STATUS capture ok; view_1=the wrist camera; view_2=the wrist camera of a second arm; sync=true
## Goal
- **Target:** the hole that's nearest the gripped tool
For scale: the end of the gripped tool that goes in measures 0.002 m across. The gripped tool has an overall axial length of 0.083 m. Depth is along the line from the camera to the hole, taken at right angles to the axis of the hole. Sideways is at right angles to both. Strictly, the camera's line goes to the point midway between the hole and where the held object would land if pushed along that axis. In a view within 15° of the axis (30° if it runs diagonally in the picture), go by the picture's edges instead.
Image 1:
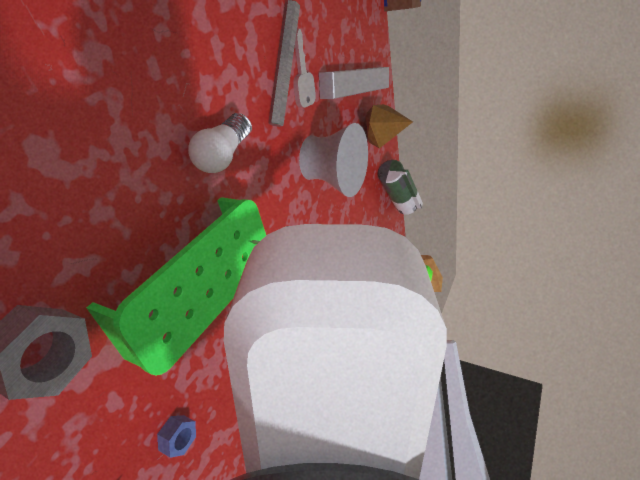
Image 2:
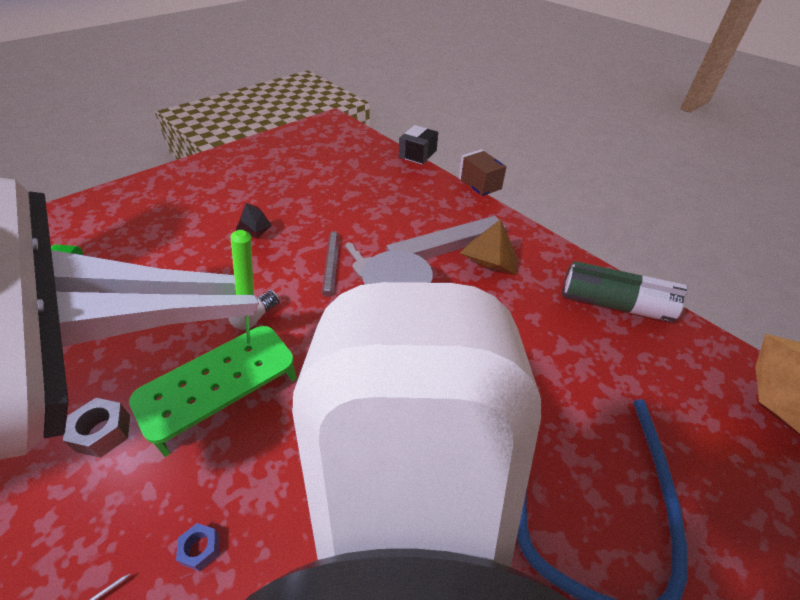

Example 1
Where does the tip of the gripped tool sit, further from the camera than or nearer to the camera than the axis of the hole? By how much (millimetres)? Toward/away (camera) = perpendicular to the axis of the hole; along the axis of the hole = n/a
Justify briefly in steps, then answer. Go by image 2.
Image 2: leading end at [248, 345], hole at [248, 348]
Image 1: leading end at [248, 240], hole at [237, 235]
Let g be the gap along the axis, d the offset away from image 2's camera, and s the offset to the right in image 2
s ≈ 0.8 mm
In image 2 it looks 1.7 mm out along the axis: 0.65 g + 0.76 d = 1.7
In image 1 it looks 5.5 mm out along the axis: 0.77 g - 0.34 d + 0.54 s = 5.5
Solving: g = 5.5 mm, d = -2.5 mm
=> 2.5 mm nearer

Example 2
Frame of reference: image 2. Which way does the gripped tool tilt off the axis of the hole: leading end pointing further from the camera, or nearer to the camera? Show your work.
Leading end at [248, 345]
50 mm back along its center line: [244, 284]
If it were straight, that would be at [226, 282]
The difference has a component of 6.1 px nearer to the camera
At about 1.35 px/mm, that's 6.1 / 1.35 = 4.5 mm
Its rear end leans asin(4.5 / 50) = 5° that way, so its leading end points further from the camera
=> Further

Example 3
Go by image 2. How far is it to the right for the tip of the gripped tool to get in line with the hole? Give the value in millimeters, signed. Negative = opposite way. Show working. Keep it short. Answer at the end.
Leading end at [248, 345], hole at [248, 348]
Gap along the axis ≈ 5.5 mm
Pushed straight in, it lands at [250, 350]
Its miss has a component of 1.5 px to the right
Scale that way ≈ 1.81 px/mm
Offset = 1.5 / 1.81 = 0.8 mm
=> -0.8
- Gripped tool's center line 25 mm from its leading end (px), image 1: [298, 250]
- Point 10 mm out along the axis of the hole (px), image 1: [254, 238]
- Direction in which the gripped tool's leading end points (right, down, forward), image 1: [-0.93, -0.17, 0.31]
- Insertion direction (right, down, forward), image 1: [-0.87, -0.16, 0.47]
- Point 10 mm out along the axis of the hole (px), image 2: [244, 337]
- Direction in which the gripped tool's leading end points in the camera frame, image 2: [-0.20, 0.67, 0.72]
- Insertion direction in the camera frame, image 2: [-0.02, 0.69, 0.72]
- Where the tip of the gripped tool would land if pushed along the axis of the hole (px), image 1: [239, 239]

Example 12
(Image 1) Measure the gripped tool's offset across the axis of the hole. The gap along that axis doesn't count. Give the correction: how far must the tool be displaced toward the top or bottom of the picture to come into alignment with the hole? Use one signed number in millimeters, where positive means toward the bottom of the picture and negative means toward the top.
-1.6 mm

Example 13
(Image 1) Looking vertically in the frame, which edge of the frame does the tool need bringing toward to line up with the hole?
The top edge

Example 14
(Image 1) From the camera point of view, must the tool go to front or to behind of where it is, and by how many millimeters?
To front, 2.0 mm
